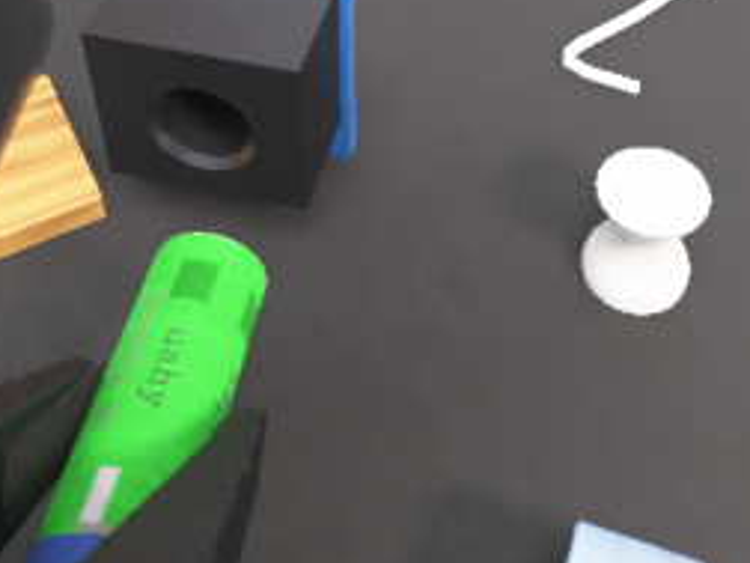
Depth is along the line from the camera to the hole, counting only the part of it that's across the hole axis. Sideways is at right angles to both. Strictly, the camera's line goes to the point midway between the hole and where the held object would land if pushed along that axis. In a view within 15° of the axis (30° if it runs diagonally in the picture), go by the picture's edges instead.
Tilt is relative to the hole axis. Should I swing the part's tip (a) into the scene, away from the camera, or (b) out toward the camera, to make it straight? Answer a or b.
b
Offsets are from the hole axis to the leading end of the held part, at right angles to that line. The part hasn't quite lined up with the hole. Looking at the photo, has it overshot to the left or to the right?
It has overshot to the right.
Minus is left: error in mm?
12.8 mm
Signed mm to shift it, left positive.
12.8 mm
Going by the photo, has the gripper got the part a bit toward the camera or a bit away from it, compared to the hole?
A bit toward the camera, 16.1 mm.
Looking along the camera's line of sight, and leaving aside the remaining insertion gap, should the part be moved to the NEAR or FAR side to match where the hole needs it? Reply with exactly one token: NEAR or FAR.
FAR
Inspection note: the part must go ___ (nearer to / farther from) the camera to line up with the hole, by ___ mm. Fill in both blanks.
Farther from, 16.1 mm
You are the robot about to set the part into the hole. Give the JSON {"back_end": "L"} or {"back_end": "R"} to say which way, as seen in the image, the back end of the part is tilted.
{"back_end": "R"}
